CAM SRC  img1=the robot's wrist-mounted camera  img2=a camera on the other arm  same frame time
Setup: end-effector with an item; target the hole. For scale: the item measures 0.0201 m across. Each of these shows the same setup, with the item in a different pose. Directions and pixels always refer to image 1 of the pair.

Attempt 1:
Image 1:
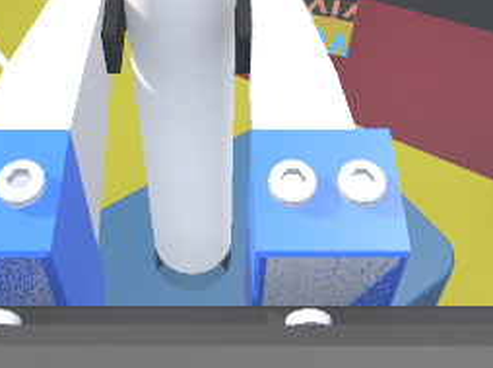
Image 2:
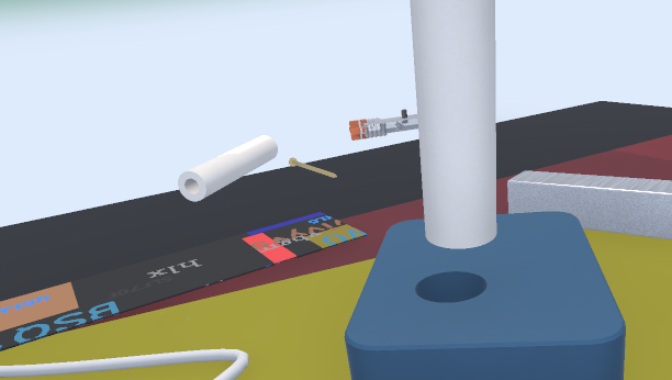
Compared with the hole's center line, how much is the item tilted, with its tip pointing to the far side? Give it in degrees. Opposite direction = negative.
4
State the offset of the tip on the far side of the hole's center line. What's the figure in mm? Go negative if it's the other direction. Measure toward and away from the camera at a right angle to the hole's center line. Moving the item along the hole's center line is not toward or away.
-5.3
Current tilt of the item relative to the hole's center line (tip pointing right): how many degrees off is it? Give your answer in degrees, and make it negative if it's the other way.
2
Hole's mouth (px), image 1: (192, 254)
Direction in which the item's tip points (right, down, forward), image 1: [0.00, 0.70, 0.72]

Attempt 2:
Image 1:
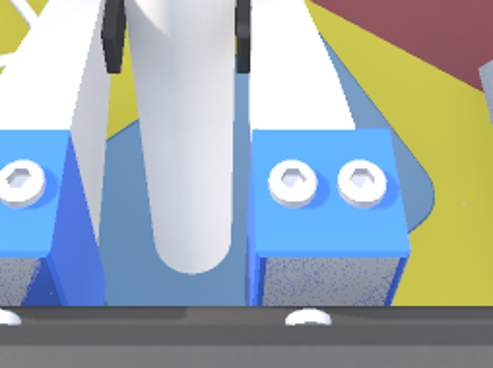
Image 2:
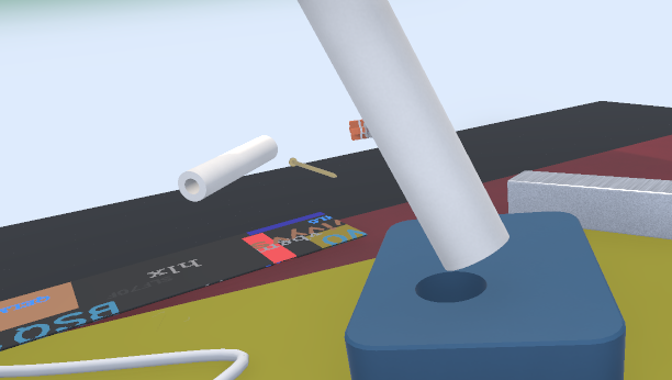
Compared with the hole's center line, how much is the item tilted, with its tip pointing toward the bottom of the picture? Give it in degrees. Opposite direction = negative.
22
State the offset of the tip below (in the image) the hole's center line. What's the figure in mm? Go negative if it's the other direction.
11.1
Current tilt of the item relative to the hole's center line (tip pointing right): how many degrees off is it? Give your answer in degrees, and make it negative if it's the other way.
9
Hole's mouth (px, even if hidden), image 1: (188, 200)
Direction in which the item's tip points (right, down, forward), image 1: [0.00, 0.70, 0.72]

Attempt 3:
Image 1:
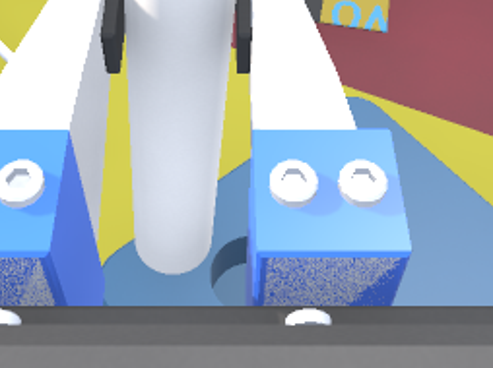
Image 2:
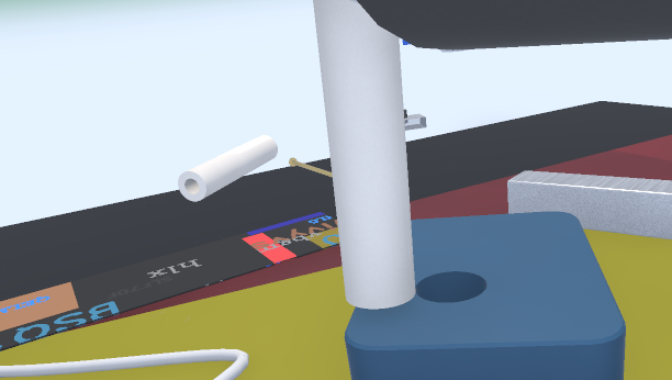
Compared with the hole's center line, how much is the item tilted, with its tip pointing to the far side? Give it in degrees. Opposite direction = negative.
0
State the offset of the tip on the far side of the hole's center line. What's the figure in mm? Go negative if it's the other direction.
9.0
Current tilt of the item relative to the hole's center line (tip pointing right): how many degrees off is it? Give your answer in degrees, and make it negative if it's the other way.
-3
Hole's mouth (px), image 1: (252, 274)
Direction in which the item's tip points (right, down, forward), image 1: [-0.06, 0.70, 0.71]

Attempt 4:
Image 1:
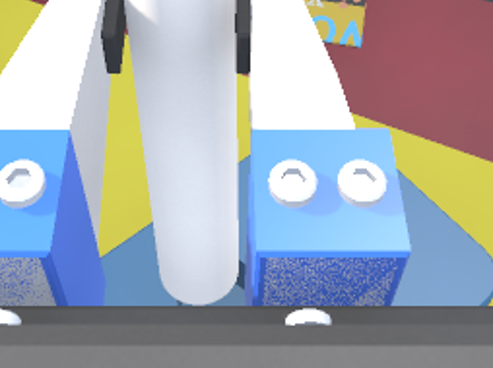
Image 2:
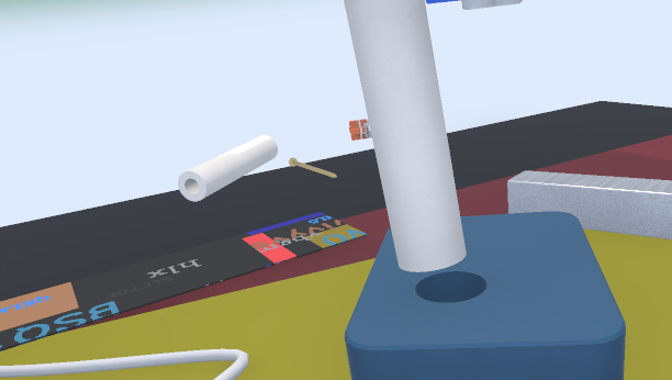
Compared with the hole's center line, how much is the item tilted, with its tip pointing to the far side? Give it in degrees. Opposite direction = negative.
-6
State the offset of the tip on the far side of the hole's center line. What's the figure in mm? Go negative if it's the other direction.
2.2
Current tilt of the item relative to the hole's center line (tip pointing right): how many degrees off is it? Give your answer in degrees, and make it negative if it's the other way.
1
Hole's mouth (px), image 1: (217, 293)
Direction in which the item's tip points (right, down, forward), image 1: [0.02, 0.77, 0.64]

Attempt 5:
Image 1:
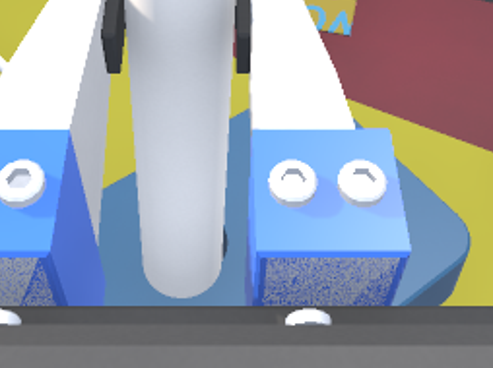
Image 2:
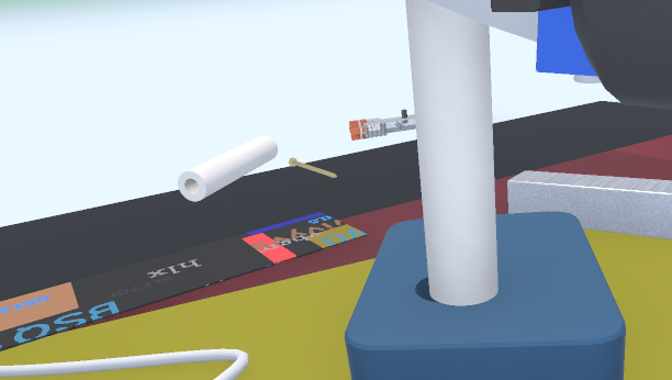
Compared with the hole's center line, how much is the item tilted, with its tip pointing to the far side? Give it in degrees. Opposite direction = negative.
0
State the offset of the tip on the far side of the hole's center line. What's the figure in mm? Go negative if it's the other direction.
-5.5
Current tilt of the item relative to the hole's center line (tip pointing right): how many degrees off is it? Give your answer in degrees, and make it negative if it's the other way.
-1
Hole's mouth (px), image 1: (186, 242)
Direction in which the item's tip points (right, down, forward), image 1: [-0.03, 0.75, 0.66]
